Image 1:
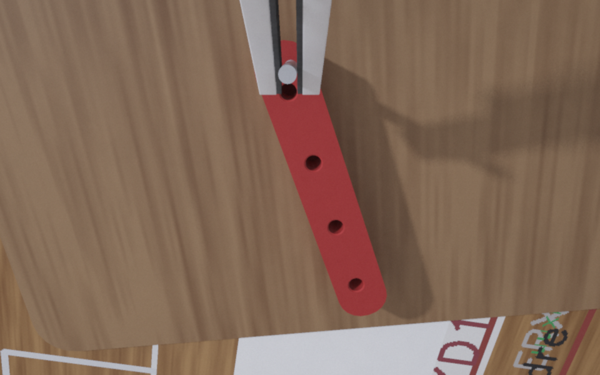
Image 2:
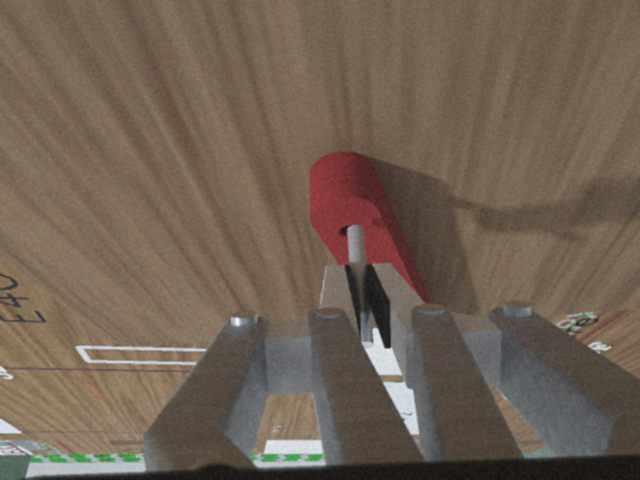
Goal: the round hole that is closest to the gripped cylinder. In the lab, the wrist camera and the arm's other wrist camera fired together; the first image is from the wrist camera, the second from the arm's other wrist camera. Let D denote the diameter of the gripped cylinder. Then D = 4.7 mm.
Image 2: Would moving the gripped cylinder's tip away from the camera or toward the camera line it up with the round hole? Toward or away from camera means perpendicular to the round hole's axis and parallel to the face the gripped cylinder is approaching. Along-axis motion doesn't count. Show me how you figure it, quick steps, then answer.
Tip at (355, 229), round hole at (349, 232)
Gap along the axis ≈ 5.2 mm
Pushed straight in, it lands at (354, 215)
Its miss has a component of 16.5 px toward the camera
Scale that way ≈ 1.9 px/mm
Offset = 16.5 / 1.9 = 8.7 mm
Final answer: Away
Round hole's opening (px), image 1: (288, 91)
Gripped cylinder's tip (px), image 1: (290, 67)
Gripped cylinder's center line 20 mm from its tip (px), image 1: (289, 70)
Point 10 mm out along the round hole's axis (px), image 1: (287, 95)
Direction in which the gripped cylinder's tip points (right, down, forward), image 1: [0.00, -0.32, 0.95]
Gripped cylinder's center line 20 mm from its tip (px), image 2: (360, 291)
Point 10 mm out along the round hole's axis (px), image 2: (351, 259)
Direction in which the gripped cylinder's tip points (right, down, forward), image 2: [-0.03, -0.83, 0.55]
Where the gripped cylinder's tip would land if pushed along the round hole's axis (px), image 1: (291, 66)
